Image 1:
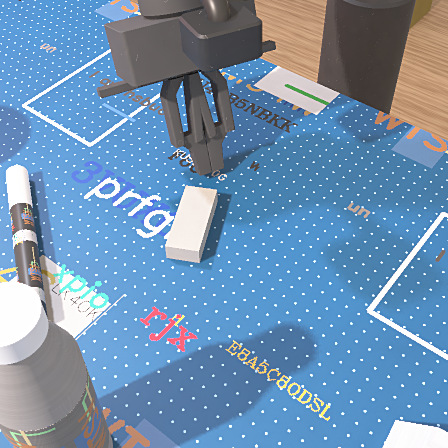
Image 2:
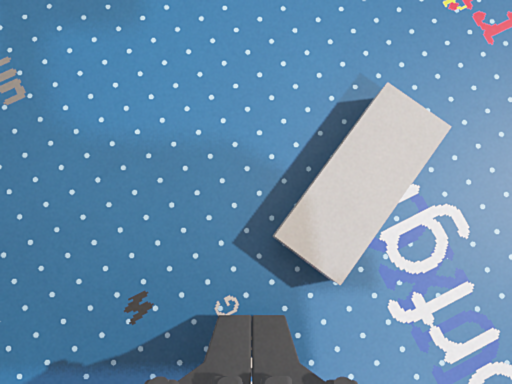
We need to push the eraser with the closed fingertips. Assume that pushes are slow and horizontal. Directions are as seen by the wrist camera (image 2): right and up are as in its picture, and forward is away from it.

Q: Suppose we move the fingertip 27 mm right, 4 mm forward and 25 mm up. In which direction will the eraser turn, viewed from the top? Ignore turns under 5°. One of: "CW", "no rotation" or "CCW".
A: CCW

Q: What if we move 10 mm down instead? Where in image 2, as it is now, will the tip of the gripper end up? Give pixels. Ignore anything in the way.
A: (251, 362)
